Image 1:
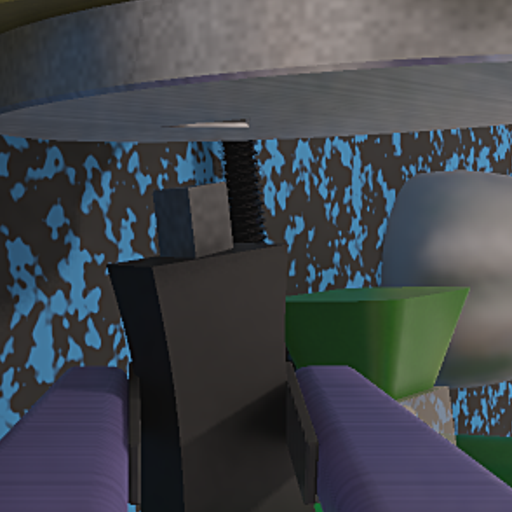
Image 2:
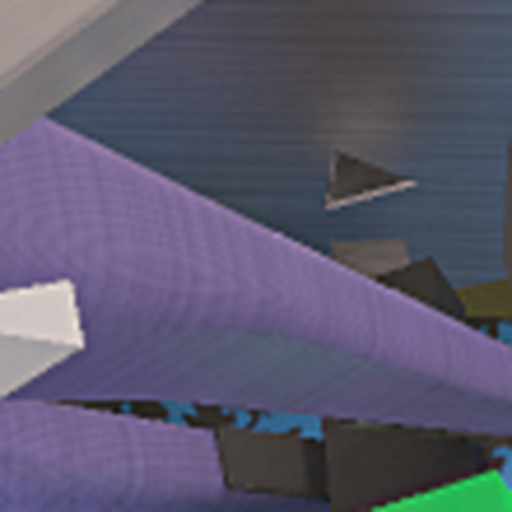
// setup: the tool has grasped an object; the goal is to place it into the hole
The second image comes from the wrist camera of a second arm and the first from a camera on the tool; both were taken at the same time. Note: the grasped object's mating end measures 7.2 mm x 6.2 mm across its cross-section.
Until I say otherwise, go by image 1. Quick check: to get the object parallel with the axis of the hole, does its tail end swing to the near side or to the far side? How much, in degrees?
4° to the near side
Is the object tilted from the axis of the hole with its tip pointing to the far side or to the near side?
near side
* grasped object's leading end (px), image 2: (364, 253)
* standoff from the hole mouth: 5.5 mm
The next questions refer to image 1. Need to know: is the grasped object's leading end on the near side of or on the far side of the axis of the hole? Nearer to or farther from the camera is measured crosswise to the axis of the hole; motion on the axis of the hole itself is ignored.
far side
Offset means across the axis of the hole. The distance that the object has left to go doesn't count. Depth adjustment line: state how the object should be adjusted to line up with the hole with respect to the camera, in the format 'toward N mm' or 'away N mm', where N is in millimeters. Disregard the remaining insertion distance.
toward 2.7 mm
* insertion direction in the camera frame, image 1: [-0.05, -0.99, -0.10]
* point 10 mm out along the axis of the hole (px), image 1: (223, 232)
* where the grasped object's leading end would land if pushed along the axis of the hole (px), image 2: (360, 206)
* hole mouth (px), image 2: (358, 181)
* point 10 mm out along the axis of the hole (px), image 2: (366, 268)
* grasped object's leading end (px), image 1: (188, 186)
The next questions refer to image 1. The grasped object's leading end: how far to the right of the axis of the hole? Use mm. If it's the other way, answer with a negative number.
-3.0
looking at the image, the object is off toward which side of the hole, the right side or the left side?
the left side
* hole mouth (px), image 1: (218, 124)
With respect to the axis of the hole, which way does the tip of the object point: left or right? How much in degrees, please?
4° left
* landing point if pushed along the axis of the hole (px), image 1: (186, 127)
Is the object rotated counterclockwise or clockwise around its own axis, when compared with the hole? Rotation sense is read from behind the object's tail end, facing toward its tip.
counterclockwise
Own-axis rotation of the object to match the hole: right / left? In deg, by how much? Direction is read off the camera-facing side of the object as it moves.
29° right
